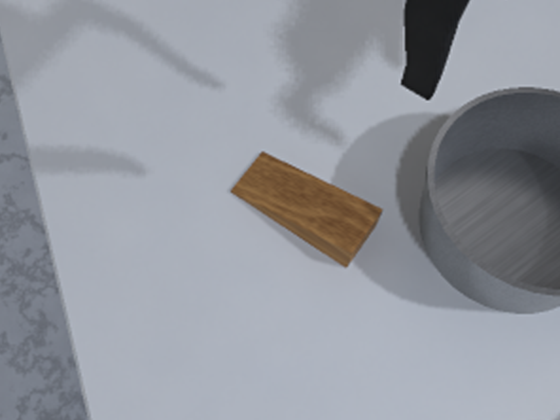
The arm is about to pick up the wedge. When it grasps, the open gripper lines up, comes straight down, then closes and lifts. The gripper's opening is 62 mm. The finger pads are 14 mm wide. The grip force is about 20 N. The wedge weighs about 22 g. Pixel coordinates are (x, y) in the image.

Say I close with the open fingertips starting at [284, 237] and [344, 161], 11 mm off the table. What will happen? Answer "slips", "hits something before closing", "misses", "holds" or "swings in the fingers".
holds
